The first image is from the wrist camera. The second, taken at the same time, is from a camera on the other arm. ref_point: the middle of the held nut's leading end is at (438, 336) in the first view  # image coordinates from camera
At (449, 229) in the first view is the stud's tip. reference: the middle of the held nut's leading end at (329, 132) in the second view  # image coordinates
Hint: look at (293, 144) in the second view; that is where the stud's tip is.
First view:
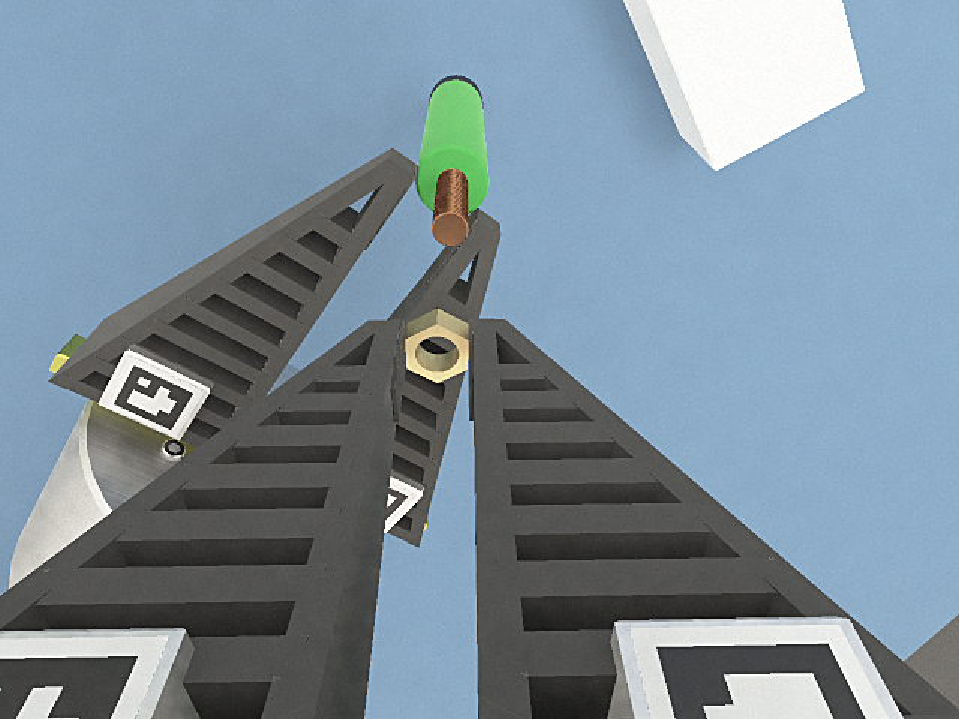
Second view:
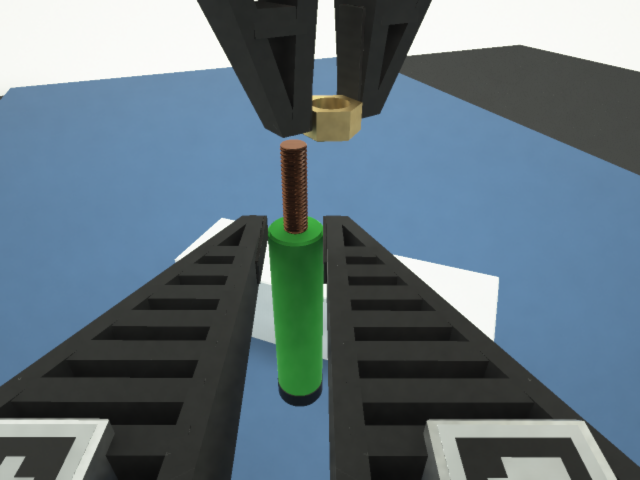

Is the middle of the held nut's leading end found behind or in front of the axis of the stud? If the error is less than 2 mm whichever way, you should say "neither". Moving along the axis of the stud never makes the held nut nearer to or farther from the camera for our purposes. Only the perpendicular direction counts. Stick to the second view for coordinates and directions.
In front
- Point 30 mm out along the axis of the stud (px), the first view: (444, 331)
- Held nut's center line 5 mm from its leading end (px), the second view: (330, 103)
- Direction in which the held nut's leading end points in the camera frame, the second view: [-0.01, 0.83, 0.56]
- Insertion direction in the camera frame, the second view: [-0.01, 0.83, 0.56]
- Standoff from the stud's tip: 7.5 mm
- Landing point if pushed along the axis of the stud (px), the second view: (328, 171)
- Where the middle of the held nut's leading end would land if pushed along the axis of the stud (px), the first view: (439, 313)

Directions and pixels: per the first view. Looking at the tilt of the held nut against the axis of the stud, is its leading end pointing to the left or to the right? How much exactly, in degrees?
0°
